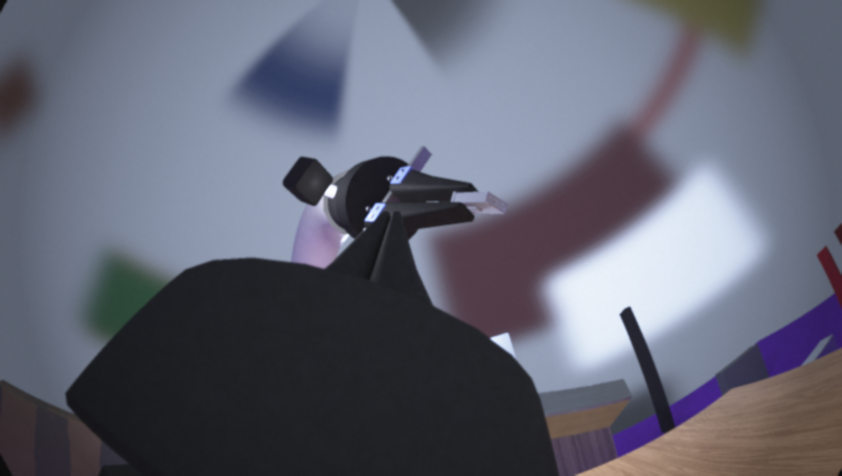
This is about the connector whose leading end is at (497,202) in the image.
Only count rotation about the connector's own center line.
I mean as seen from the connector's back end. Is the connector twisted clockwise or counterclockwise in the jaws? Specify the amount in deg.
clockwise, 17°

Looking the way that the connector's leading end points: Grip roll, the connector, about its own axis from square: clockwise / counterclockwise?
clockwise
